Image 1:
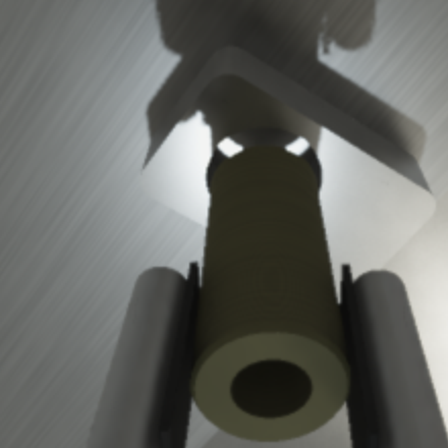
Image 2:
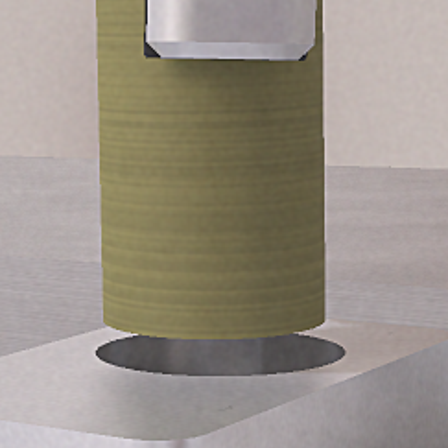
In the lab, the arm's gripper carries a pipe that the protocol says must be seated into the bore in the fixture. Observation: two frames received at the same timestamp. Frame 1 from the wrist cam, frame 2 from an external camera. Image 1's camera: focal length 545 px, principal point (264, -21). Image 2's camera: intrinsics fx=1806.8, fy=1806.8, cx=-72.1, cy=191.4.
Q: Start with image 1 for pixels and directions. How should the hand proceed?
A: It's lined up and straight, so guide it straight in.
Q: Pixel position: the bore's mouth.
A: (264, 178)
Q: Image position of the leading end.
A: (264, 191)
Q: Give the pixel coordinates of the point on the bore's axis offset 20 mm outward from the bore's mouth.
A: (265, 235)
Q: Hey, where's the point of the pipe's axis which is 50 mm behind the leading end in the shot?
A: (271, 388)
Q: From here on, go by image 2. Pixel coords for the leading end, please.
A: (213, 318)
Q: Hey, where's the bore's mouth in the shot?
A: (219, 351)
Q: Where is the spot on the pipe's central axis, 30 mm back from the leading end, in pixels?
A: (209, 82)
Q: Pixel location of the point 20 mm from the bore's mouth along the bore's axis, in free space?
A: (216, 195)
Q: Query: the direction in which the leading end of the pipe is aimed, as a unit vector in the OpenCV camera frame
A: [0.03, 0.99, 0.11]
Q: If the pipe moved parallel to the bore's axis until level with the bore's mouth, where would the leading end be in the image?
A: (213, 351)
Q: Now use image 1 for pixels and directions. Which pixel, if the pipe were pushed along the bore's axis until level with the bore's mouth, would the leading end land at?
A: (263, 180)
